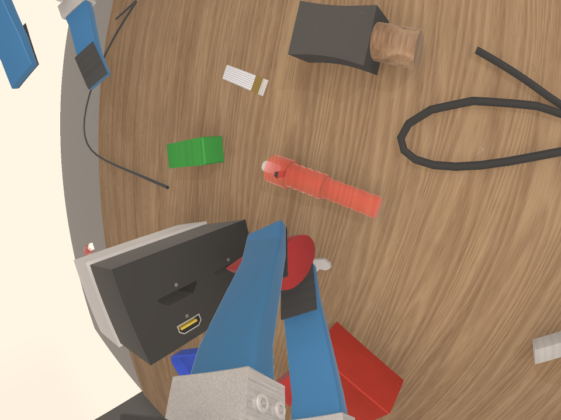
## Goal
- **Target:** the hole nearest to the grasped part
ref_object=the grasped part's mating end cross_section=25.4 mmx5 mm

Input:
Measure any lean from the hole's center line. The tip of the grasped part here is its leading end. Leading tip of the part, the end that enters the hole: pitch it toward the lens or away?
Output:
Away
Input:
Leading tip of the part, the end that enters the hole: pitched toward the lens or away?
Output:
Toward the lens
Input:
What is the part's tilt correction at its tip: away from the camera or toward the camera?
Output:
The tip needs 3° away from the camera.
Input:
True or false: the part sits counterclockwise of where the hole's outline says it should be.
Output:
True.
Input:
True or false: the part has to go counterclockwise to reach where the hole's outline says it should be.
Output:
False.
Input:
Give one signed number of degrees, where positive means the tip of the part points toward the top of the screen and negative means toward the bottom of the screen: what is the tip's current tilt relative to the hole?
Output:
-2
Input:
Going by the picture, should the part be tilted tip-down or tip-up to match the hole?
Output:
tip-up
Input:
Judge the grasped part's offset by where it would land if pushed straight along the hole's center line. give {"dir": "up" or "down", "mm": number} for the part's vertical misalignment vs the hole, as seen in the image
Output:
{"dir": "up", "mm": 3.8}
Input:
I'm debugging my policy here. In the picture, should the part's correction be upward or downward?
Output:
Downward
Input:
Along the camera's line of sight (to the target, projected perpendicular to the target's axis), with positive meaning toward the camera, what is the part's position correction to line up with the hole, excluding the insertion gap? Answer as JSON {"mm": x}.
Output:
{"mm": -1.6}
